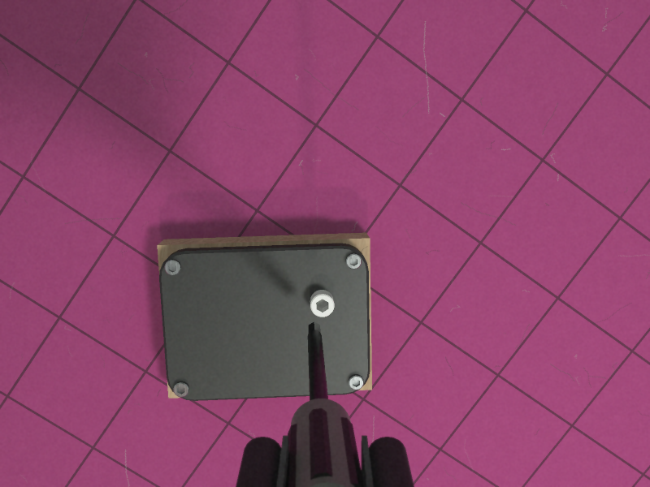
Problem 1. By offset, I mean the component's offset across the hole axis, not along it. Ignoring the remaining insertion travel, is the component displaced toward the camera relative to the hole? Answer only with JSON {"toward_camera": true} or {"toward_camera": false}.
{"toward_camera": false}

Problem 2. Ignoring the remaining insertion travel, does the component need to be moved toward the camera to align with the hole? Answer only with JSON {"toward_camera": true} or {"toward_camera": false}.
{"toward_camera": true}

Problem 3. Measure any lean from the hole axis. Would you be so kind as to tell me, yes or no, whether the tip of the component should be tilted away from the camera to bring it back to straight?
No

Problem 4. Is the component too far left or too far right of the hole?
left
